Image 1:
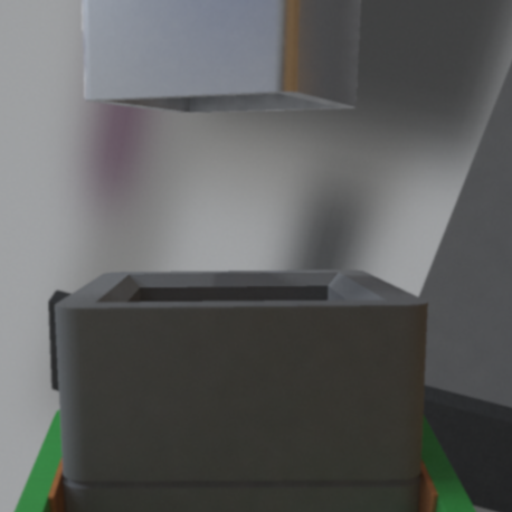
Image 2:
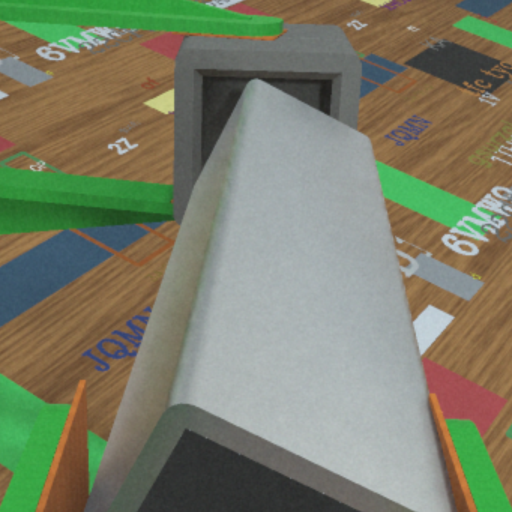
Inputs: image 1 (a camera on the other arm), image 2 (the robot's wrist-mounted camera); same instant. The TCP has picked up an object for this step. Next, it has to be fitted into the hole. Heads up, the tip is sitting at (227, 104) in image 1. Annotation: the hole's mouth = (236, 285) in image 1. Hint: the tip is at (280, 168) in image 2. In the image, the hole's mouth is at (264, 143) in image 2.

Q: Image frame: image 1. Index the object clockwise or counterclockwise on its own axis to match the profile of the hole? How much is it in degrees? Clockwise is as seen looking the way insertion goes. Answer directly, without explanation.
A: 25° counterclockwise
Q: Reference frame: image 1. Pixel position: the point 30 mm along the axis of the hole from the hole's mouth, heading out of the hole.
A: (235, 66)
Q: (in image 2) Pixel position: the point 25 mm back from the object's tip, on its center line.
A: (277, 204)
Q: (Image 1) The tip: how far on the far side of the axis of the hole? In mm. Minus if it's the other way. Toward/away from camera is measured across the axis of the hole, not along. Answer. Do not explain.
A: +3
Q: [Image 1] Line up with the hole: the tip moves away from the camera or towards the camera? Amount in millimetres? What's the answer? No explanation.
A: 3 mm towards
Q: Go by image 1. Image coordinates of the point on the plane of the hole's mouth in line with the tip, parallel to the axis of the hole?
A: (228, 282)
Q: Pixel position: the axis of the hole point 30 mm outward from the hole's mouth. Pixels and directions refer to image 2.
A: (266, 178)
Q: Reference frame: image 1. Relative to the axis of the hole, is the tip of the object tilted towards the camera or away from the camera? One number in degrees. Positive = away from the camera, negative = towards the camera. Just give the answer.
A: +3
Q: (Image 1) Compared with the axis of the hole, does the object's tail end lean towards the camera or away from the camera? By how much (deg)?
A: 3° towards
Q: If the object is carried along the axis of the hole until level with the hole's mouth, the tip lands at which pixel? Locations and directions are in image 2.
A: (277, 140)
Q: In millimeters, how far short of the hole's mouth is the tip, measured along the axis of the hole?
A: 25 mm
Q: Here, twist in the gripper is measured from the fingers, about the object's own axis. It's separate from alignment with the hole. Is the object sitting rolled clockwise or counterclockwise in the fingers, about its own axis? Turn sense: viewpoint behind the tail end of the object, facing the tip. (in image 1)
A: Clockwise
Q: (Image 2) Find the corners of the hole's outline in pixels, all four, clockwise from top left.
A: (202, 77), (333, 81), (324, 207), (199, 202)
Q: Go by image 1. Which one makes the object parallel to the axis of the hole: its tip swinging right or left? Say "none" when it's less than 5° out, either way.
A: none
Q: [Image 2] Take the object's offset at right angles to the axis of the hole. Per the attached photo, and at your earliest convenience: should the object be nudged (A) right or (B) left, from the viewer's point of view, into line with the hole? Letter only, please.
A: B
